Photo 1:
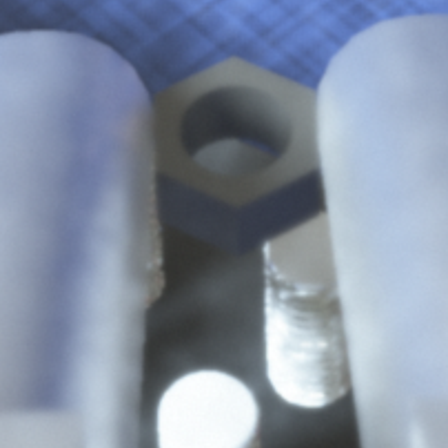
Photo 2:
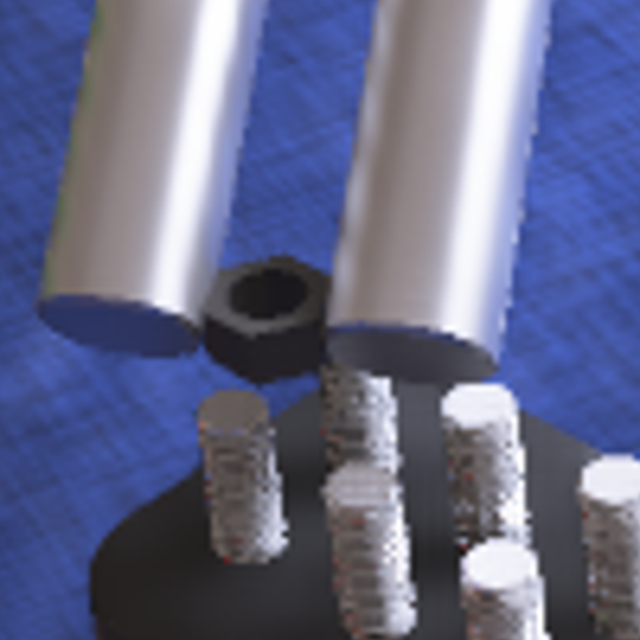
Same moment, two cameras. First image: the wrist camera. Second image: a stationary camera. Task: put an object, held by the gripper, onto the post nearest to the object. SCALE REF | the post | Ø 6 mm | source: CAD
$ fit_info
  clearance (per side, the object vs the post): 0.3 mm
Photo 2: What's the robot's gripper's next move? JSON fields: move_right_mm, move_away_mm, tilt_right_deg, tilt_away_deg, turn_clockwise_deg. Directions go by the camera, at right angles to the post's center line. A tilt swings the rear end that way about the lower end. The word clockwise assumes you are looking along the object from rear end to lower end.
{"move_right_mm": -4.2, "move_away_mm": 1.6, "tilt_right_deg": 1, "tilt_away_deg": -1, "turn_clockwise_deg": 0}

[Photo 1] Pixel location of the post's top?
(311,247)

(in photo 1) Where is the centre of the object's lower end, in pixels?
(236,182)

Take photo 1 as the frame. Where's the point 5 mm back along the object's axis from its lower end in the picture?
(236,130)

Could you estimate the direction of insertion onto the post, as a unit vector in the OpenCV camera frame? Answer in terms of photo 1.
[0.05, 0.72, 0.69]

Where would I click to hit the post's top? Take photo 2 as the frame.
(231,409)

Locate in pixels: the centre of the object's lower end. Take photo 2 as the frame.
(275,347)

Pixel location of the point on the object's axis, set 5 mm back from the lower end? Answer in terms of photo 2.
(267,295)

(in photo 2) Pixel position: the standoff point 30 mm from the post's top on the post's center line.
(188,99)

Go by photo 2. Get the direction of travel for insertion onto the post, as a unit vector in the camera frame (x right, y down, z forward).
[0.15, 0.89, 0.42]

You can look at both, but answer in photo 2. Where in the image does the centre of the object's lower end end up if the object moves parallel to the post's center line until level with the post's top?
(284,415)

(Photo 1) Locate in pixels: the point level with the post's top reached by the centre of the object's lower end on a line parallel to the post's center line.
(239,249)
